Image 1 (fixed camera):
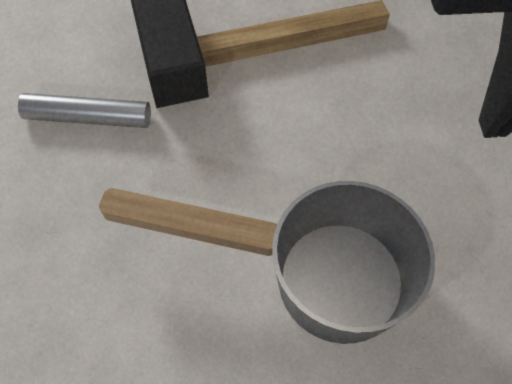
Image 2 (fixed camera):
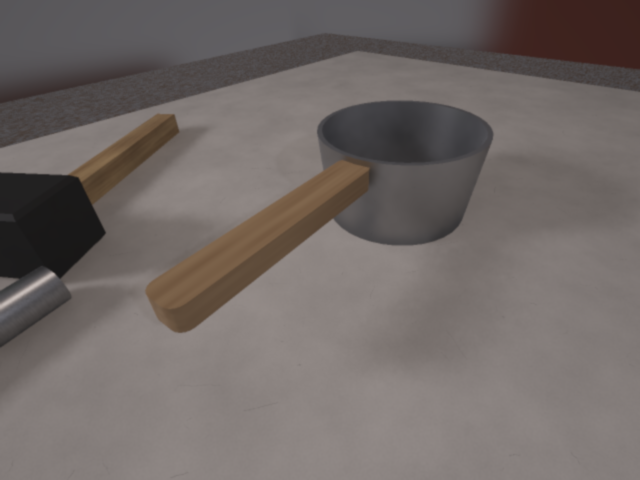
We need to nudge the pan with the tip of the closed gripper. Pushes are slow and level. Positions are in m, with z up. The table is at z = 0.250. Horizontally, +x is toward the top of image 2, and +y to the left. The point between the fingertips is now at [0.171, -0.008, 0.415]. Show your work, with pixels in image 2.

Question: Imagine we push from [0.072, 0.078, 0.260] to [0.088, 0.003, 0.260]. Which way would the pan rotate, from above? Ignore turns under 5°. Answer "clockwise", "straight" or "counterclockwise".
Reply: Center of mass: [390, 181]
Path: [279, 211] to [376, 197]
Looking along the push, its line passes 0.007 m left of the center of mass.
Pushing on the left turns it clockwise.
Answer: clockwise
